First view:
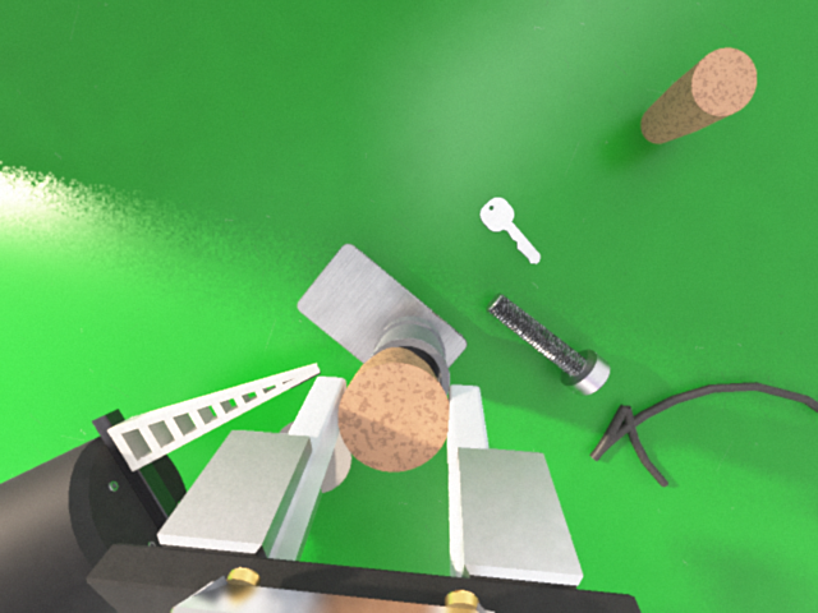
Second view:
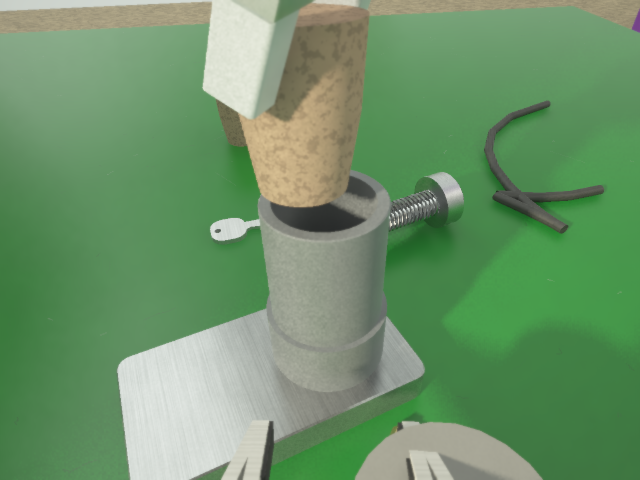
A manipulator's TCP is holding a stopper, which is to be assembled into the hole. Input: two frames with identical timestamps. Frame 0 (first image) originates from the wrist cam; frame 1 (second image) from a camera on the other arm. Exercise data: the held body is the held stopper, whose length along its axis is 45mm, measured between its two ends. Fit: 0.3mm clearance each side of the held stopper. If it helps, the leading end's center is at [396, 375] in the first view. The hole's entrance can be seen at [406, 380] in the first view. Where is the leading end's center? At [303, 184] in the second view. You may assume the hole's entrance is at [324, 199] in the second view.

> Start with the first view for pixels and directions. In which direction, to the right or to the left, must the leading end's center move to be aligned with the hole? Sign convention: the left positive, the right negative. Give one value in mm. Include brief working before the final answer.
Leading end at [396, 375], hole at [406, 380]
Gap along the axis ≈ 6.9 mm
Pushed straight in, it lands at [397, 371]
Its miss has a component of 11.0 px to the left
Scale that way ≈ 2.15 px/mm
Offset = 11.0 / 2.15 = 5.1 mm
Answer: -5.1

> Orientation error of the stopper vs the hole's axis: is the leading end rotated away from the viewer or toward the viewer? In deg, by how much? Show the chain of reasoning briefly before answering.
Leading end at [396, 375]
30 mm back along its center line: [395, 400]
If it were straight, that would be at [389, 401]
The difference has a component of 2.3 px toward the viewer
At about 2.77 px/mm, that's 2.3 / 2.77 = 0.8 mm
Its back end leans asin(0.8 / 30) = 2° that way, so its leading end points away from the viewer
Answer: 2 deg away

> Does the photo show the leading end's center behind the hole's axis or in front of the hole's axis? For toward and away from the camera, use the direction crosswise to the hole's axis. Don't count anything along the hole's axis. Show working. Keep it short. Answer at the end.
The first view: leading end at [396, 375], hole at [406, 380]
The second view: leading end at [303, 184], hole at [324, 199]
Let g be the gap along the axis, d the offset away from the first view's camera, and s the offset to the right in the first view
s ≈ -5.1 mm
In the first view it looks -1.5 mm out along the axis: 0.31 g + 0.95 d + 0.05 s = -1.5
In the second view it looks 4.6 mm out along the axis: 0.83 g - 0.32 d + 0.45 s = 4.6
Solving: g = 6.9 mm, d = -3.6 mm
Answer: in front

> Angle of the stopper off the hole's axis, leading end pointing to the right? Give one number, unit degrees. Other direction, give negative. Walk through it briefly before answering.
Leading end at [396, 375]
30 mm back along its center line: [395, 400]
If it were straight, that would be at [389, 401]
The difference has a component of 5.0 px to the right
At about 2.87 px/mm, that's 5.0 / 2.87 = 1.7 mm
Its back end leans asin(1.7 / 30) = 3° that way, so its leading end points to the left
Answer: -3
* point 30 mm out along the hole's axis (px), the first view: [403, 406]
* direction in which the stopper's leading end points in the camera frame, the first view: [-0.04, -0.08, 1.00]
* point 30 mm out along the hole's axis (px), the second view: [321, 103]
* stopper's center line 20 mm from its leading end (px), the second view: [300, 117]
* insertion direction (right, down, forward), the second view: [0.03, 0.78, 0.63]
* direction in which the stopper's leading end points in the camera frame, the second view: [0.02, 0.82, 0.58]
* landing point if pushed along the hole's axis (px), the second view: [304, 204]
